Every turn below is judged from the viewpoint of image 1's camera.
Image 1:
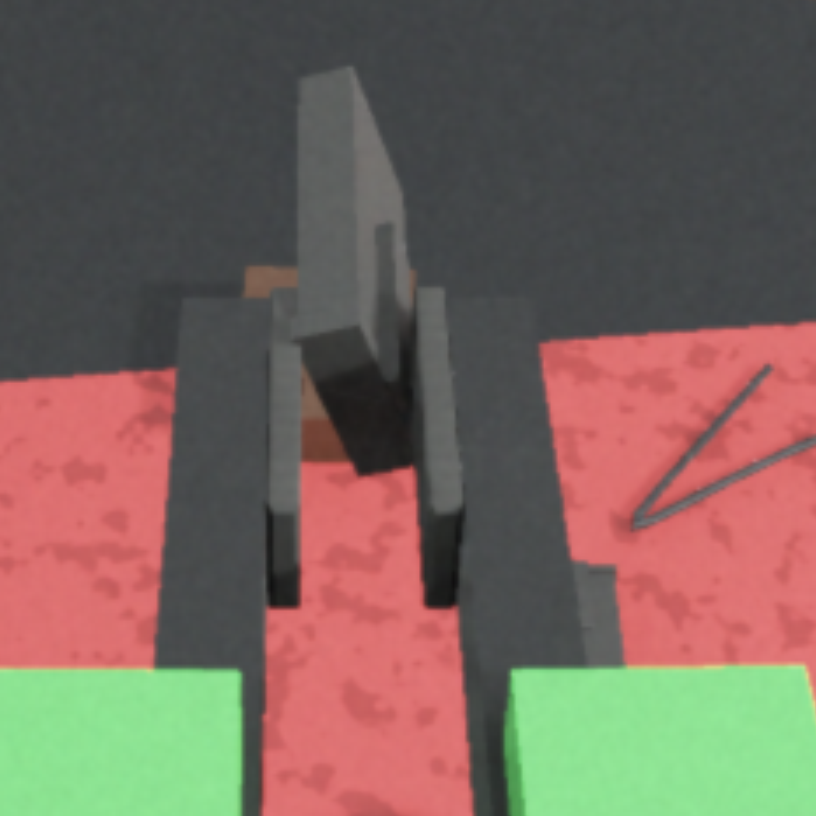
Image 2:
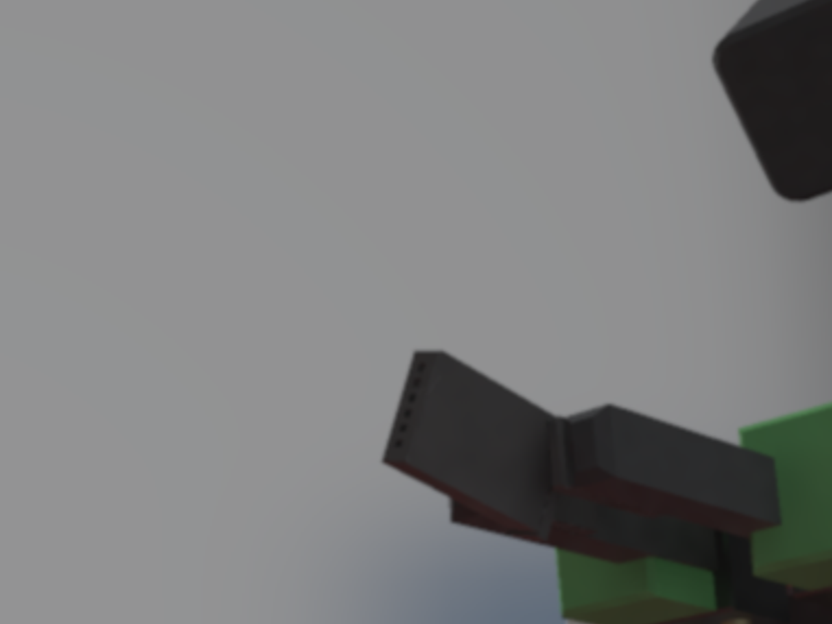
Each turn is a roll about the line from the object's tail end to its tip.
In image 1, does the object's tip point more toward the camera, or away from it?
Away

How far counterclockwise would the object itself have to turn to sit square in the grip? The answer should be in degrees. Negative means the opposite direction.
-18
